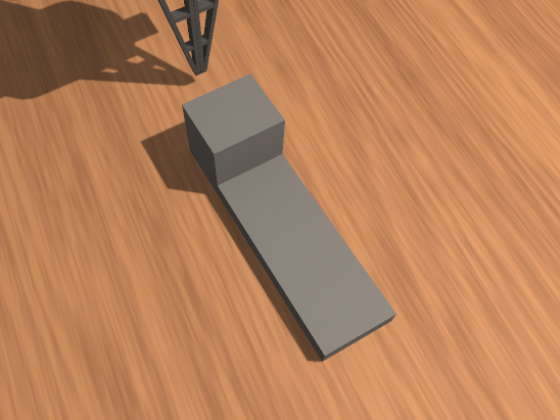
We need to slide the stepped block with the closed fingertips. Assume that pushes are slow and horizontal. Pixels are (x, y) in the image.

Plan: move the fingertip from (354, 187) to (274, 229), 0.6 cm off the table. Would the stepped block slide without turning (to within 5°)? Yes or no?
No
